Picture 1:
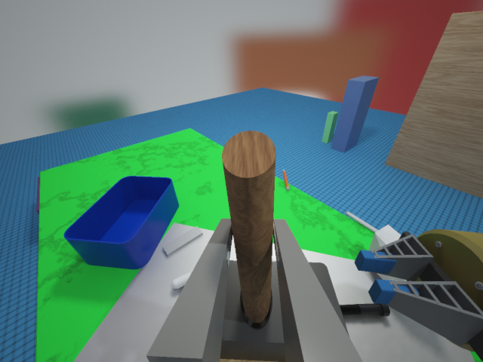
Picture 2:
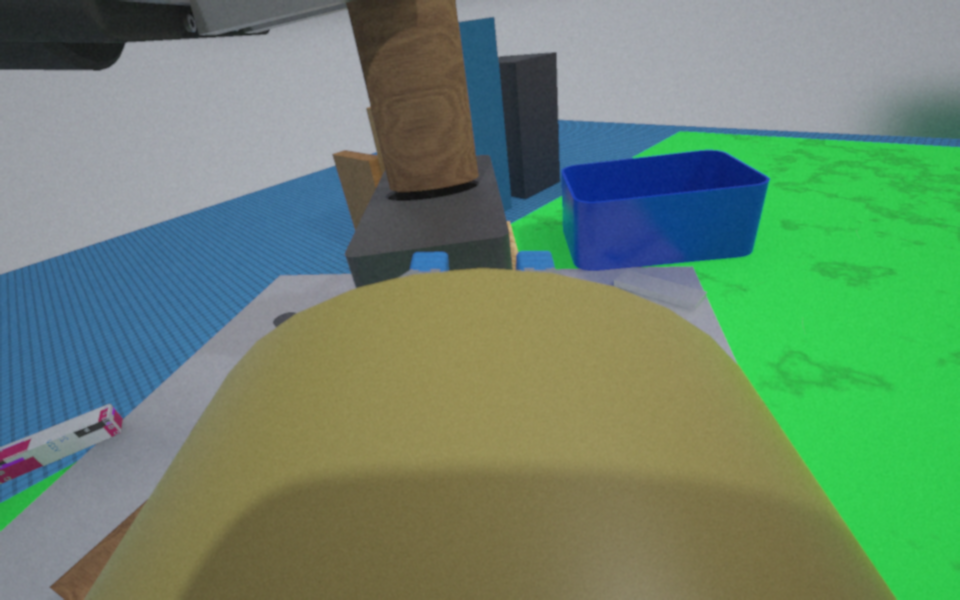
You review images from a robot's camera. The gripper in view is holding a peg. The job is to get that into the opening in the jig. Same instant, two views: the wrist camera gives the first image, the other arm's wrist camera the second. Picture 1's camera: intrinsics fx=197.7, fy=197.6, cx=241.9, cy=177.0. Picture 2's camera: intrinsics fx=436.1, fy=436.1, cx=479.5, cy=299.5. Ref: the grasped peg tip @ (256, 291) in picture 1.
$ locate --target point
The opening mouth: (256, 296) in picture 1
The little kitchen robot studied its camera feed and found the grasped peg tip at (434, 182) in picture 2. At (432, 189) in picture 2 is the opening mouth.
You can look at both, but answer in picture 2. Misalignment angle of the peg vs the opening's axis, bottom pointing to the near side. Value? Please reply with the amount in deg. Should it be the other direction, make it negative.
2
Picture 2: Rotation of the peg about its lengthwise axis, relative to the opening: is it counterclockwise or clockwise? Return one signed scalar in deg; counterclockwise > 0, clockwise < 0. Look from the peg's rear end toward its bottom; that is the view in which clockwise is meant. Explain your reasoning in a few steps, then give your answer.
Across its bottom, its midline runs from (390, 188) to (477, 175)
Matched to the opening, that would run from (390, 188) to (477, 175)
So it's rolled about 0°
Final answer: 0
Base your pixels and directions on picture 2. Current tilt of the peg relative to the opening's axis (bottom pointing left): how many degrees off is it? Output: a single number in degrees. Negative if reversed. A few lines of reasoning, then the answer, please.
Bottom at (434, 182)
50 mm back along its center line: (409, 49)
If it were straight, that would be at (409, 49)
The difference has a component of 0.3 px right
At about 2.69 px/mm, that's 0.3 / 2.69 = 0.1 mm
Its rear end leans asin(0.1 / 50) = 0° that way
Final answer: 0
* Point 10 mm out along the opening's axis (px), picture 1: (256, 289)
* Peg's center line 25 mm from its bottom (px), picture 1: (255, 273)
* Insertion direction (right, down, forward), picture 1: [0.03, 0.82, 0.58]
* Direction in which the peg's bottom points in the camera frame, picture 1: [0.07, 0.82, 0.57]
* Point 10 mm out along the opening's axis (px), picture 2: (427, 166)
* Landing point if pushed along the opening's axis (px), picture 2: (435, 189)
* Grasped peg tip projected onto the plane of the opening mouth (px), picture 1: (256, 293)
